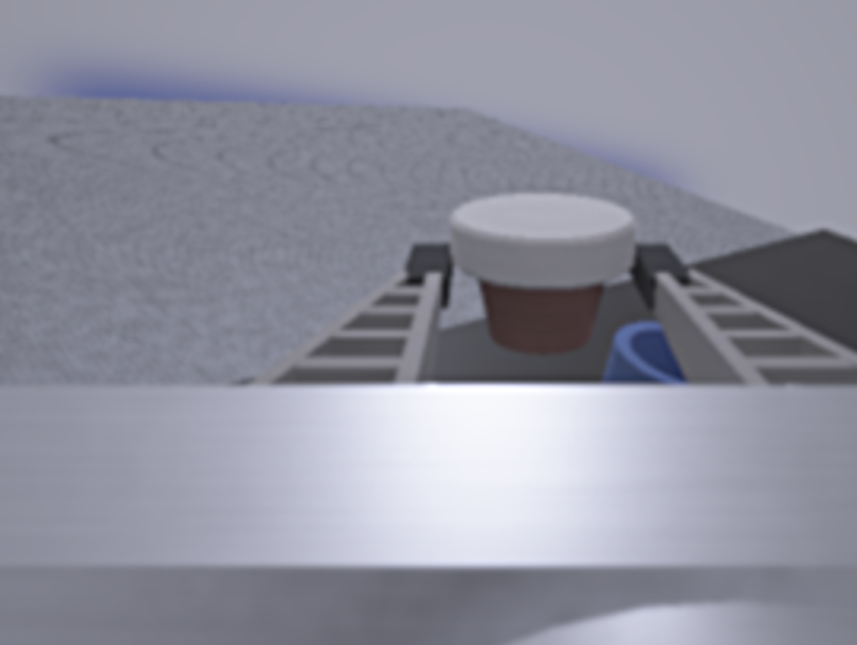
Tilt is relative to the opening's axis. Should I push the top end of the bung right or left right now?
Right

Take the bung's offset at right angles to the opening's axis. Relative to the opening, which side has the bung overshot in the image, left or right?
Left

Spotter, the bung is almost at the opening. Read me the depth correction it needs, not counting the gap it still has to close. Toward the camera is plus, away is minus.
-23.1 mm

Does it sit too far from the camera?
No.

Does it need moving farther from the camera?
Yes.
